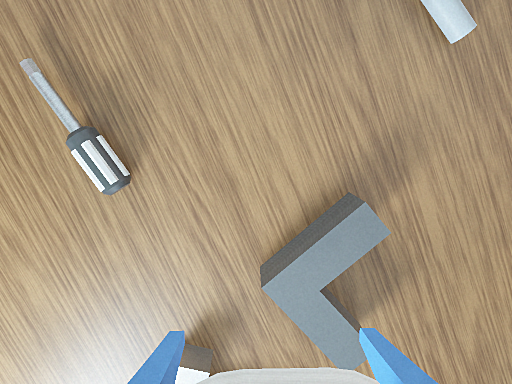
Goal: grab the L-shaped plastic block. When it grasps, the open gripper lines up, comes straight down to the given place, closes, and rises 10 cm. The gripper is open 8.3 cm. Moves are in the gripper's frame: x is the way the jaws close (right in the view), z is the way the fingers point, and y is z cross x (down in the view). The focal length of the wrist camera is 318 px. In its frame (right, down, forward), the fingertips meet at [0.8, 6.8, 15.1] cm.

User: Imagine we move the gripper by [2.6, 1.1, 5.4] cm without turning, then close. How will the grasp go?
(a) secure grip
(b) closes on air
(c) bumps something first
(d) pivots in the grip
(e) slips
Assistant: b
